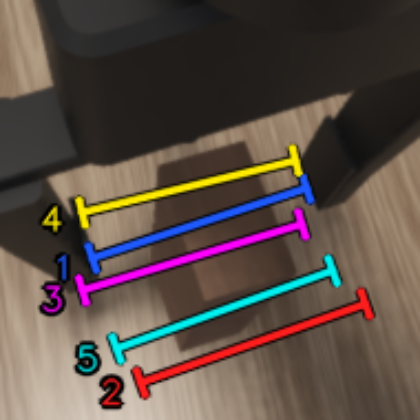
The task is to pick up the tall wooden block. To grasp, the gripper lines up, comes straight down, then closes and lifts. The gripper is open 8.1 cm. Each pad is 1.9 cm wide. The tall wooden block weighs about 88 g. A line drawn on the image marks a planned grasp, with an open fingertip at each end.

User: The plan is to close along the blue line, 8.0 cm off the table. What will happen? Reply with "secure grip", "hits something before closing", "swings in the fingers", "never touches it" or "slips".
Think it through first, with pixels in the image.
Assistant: Open fingertips: (92, 258) and (306, 188)
Way in: clear.
The fingers overlap it by 3.8 cm from their tips.
Width at the pads: 2.8 cm
Once gripped, the pads press on it head-on.
Weight: about 88 g
Center of mass: (206, 265), 1.1 cm horizontally from the middle of where it's gripped
The pads can hold that.
Answer: secure grip
